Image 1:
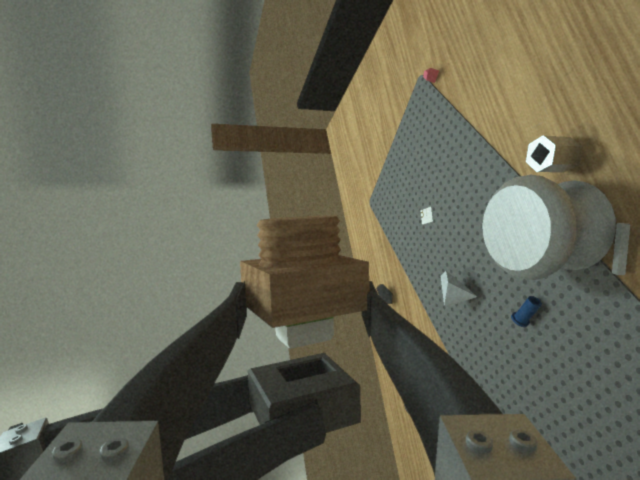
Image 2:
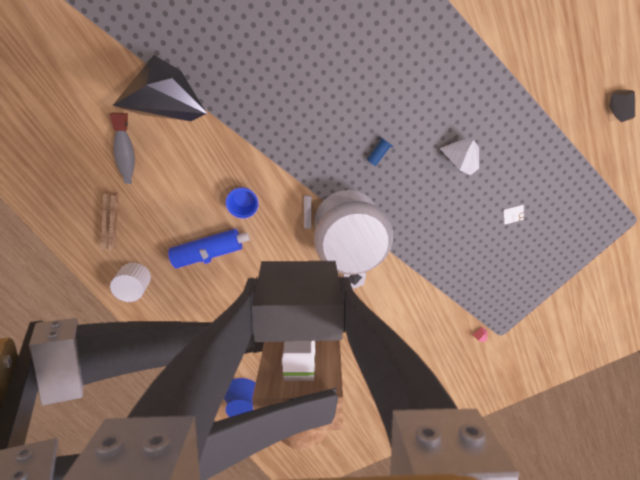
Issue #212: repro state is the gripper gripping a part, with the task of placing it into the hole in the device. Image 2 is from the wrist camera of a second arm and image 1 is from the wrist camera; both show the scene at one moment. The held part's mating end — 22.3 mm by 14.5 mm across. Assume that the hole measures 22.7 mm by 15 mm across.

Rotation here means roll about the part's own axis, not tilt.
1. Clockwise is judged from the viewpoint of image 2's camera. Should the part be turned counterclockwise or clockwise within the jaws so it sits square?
counterclockwise
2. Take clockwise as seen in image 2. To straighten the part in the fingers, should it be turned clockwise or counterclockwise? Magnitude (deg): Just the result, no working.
24° counterclockwise
